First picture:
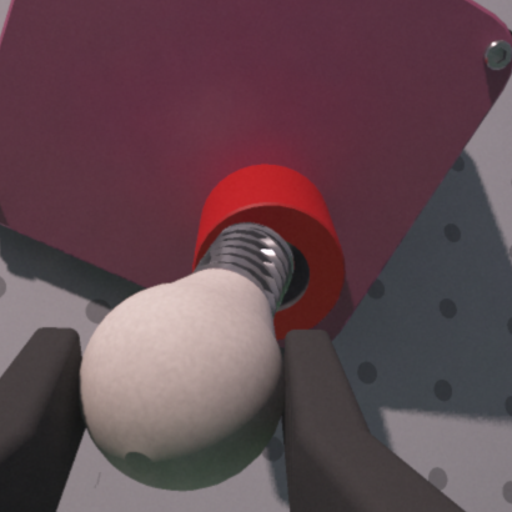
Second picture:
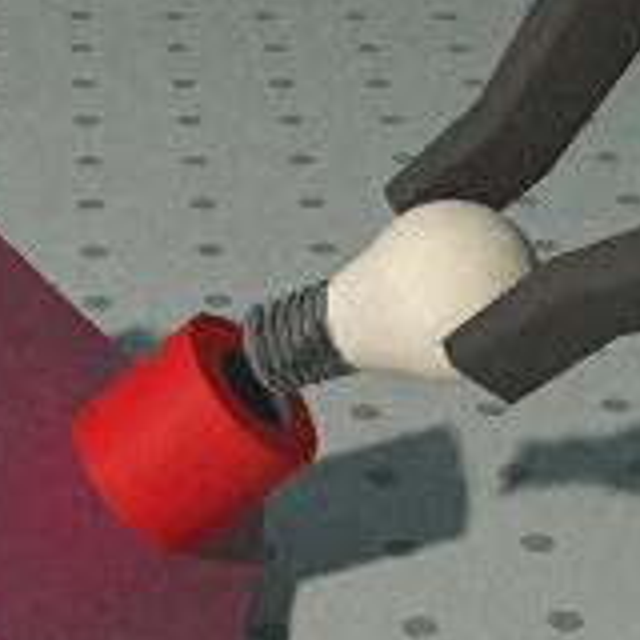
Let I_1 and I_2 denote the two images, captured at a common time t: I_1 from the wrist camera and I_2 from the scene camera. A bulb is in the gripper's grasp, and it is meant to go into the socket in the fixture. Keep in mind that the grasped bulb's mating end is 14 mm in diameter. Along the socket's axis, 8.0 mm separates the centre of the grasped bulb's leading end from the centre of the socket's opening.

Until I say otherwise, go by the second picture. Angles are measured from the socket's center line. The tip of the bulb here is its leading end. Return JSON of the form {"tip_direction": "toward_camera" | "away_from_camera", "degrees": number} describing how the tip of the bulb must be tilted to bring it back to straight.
{"tip_direction": "toward_camera", "degrees": 7}
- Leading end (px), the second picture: [267, 349]
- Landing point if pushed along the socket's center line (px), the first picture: [253, 239]
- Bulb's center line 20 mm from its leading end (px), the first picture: [211, 335]
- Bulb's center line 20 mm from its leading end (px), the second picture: [389, 312]
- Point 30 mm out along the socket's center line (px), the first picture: [276, 372]
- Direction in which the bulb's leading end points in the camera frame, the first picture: [0.30, -0.58, 0.76]
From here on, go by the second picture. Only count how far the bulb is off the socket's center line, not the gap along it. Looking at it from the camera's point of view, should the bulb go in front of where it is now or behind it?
behind
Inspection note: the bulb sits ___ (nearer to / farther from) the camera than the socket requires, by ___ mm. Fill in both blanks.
Nearer to, 7.0 mm
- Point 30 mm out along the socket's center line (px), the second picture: [407, 265]
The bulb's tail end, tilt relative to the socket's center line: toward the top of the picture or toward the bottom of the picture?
Down
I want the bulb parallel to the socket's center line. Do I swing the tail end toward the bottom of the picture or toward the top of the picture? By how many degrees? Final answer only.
19° up
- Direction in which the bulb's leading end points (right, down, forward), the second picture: [-0.89, 0.25, 0.37]
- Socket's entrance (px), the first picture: [269, 276]
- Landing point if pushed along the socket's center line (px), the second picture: [226, 381]
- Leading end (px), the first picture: [254, 258]
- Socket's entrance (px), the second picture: [255, 386]
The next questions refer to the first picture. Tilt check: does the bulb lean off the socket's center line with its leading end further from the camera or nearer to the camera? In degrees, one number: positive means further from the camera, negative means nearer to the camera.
-8
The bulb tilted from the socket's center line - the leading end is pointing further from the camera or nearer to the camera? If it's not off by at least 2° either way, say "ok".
Nearer
